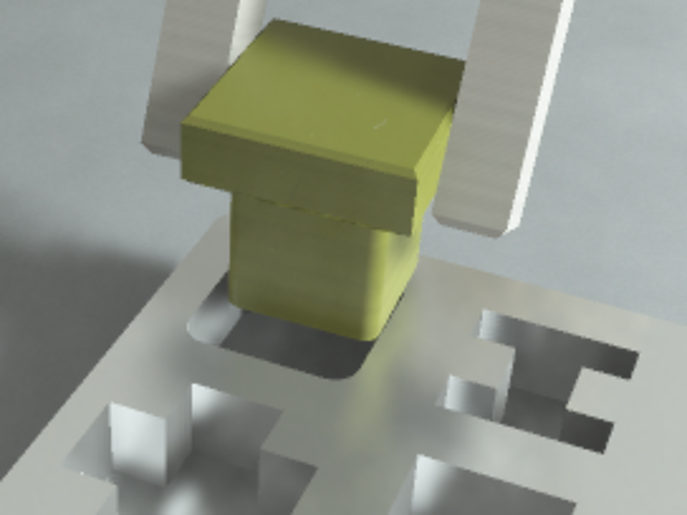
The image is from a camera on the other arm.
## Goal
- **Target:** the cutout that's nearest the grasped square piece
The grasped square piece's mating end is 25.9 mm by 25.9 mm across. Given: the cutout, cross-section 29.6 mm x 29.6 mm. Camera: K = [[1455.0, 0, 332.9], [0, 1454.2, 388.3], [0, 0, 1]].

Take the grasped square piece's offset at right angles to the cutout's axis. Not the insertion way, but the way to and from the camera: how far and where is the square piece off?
6 mm too far from the camera
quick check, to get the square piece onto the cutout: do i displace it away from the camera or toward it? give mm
toward the camera, 6 mm
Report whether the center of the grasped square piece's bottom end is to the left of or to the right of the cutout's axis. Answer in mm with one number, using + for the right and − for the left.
4
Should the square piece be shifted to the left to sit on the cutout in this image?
Yes
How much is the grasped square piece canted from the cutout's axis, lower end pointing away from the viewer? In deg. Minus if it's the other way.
0
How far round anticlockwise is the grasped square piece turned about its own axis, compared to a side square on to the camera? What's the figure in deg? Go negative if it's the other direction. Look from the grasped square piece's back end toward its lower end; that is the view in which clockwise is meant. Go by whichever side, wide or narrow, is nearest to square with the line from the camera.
-17
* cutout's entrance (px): (297,308)
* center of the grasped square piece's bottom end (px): (325,280)
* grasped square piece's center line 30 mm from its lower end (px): (336,123)
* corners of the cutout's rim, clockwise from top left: (250,239), (410,283), (349,386), (177,334)
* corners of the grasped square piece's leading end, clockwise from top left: (280,222), (421,257), (374,344), (223,303)
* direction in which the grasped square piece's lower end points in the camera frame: [-0.06, 0.76, 0.65]
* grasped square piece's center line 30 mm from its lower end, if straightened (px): (336,123)
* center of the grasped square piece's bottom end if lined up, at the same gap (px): (298,300)
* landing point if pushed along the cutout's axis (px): (324,288)
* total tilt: 0°
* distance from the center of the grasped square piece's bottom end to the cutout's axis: 7 mm
